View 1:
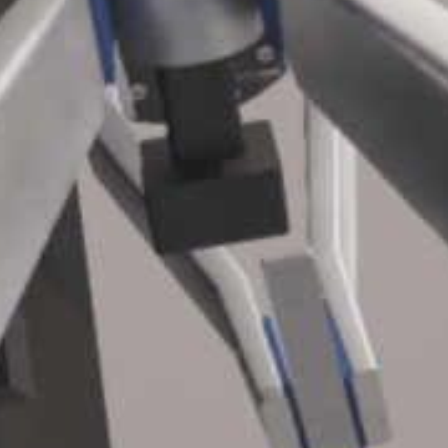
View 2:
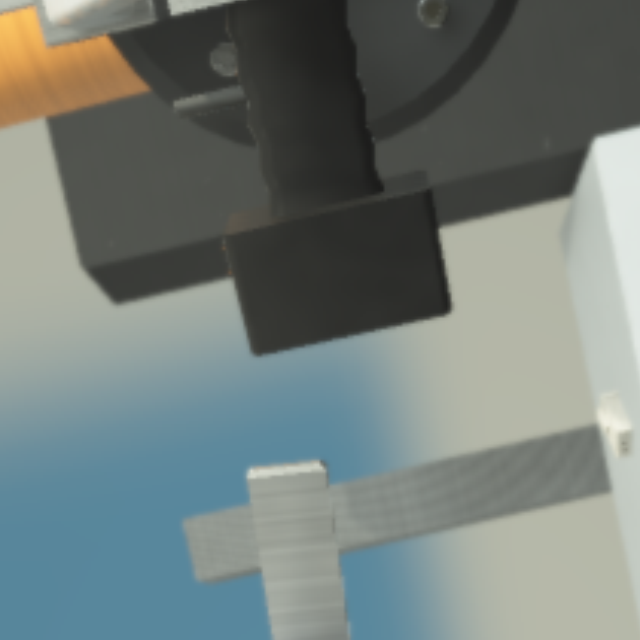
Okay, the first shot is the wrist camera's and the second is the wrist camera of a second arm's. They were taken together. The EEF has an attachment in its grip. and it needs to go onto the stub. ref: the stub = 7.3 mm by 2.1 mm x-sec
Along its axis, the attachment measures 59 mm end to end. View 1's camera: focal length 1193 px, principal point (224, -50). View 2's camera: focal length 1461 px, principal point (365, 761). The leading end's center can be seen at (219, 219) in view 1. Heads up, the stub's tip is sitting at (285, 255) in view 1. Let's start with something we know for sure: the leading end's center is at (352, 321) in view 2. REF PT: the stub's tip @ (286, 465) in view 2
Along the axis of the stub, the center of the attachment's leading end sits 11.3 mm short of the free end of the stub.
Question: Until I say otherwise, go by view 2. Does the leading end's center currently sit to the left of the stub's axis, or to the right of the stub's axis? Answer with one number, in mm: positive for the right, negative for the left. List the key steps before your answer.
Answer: Leading end at (352, 321), stub at (286, 465)
Gap along the axis ≈ 11.3 mm
Pushed straight on, it lands at (366, 442)
Its miss has a component of 82.8 px to the right
Scale that way ≈ 10.75 px/mm
Offset = 82.8 / 10.75 = 7.7 mm
Final answer: 7.7

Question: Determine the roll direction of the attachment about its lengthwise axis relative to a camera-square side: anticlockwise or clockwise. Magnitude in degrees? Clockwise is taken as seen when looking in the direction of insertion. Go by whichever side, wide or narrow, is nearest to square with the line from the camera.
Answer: 3° clockwise

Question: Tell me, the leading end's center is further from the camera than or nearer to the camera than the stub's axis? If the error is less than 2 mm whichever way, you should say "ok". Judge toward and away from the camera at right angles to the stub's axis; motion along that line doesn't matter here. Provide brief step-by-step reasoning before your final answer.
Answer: View 2: leading end at (352, 321), stub at (286, 465)
View 1: leading end at (219, 219), stub at (285, 255)
Let g be the gap along the axis, d the offset away from view 2's camera, and s the offset to the right in view 2
s ≈ 7.7 mm
In view 2 it looks 11.8 mm out along the axis: 0.96 g + 0.29 d - 0.01 s = 11.8
In view 1 it looks 6.6 mm out along the axis: 0.81 g - 0.59 d - 0.03 s = 6.6
Solving: g = 11.2 mm, d = 3.8 mm
Final answer: Further

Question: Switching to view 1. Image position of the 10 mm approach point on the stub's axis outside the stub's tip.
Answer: (270, 196)

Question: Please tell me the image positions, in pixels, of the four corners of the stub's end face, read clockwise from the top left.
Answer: (263, 257), (306, 247), (307, 252), (264, 262)

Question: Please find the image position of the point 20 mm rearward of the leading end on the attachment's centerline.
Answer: (198, 88)

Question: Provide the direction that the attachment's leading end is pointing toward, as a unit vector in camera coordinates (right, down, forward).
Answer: [0.13, 0.92, 0.36]

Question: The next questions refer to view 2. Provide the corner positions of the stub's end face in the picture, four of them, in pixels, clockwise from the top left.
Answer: (253, 467), (320, 459), (319, 463), (252, 470)

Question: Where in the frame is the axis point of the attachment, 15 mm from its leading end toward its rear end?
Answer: (315, 146)

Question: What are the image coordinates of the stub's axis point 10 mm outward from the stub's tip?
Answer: (270, 356)

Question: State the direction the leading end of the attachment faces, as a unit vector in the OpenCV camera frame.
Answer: [0.21, 0.86, 0.47]

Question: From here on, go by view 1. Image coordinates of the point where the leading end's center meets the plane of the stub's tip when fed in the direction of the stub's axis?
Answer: (237, 286)

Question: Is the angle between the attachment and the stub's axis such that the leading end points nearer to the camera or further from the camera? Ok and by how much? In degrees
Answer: 0°
